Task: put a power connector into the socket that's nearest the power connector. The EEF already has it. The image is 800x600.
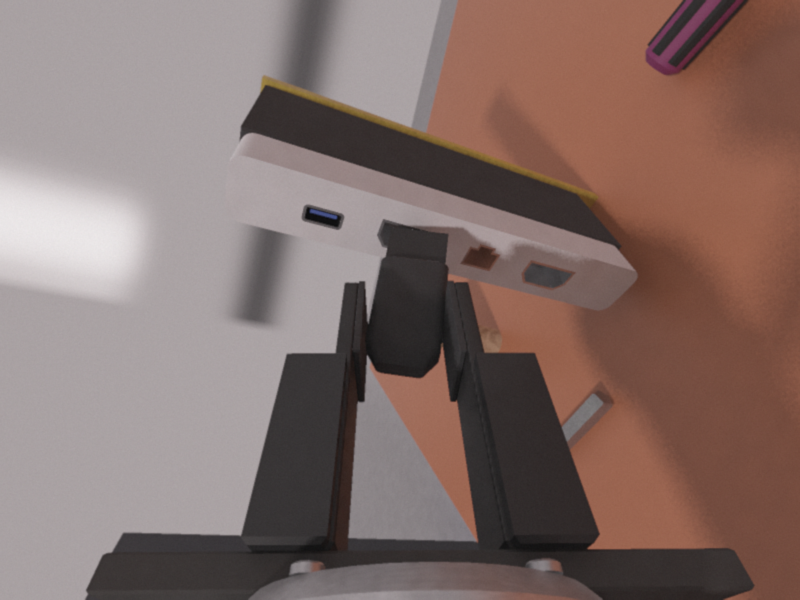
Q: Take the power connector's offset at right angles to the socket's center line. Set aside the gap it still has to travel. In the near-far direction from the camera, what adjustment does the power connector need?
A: Move it farther from the camera.

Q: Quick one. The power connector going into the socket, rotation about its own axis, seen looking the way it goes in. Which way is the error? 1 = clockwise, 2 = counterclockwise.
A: 2

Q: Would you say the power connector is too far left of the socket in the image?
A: No

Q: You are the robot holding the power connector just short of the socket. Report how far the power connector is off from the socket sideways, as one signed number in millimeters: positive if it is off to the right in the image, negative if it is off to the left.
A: +5 mm

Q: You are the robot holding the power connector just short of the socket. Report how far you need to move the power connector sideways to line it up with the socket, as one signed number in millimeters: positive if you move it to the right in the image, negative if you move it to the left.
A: -5 mm

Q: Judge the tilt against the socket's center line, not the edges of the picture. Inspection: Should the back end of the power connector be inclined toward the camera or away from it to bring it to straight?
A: The back end should be inclined 13.1° toward the camera.

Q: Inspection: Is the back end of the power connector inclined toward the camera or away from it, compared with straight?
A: The back end is inclined 13.1° away from the camera.

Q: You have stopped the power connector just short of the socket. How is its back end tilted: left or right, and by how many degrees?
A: Left, 15.4°

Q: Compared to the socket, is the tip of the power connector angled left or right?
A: Right.

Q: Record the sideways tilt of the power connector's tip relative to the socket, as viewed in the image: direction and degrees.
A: Right, 15.4°
